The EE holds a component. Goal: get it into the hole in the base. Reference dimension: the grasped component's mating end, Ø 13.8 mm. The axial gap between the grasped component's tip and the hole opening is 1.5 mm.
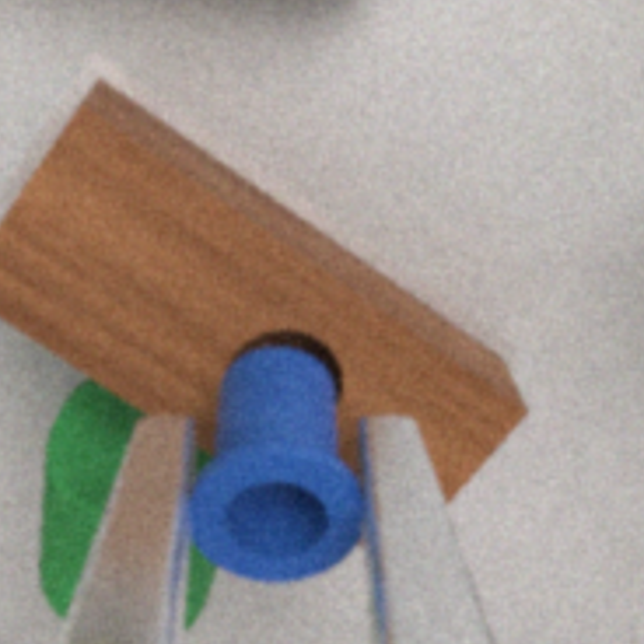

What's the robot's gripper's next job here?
Swing the component's rear end 11° nearer to the camera, pivoting on its leading end. Move the component 0.9 mm to the right and 0.6 mm nearer to the camera. Then push it straight in.
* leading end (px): (276, 395)
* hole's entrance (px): (283, 384)
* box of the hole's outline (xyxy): [224, 329, 343, 437]
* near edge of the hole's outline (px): (280, 329)
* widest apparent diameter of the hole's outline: 119 px
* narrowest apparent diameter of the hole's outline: 107 px
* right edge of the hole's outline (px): (343, 381)
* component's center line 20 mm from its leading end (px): (276, 507)
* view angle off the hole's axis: 25°
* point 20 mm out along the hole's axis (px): (288, 464)
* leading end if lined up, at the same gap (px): (284, 390)
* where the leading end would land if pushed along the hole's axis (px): (276, 389)
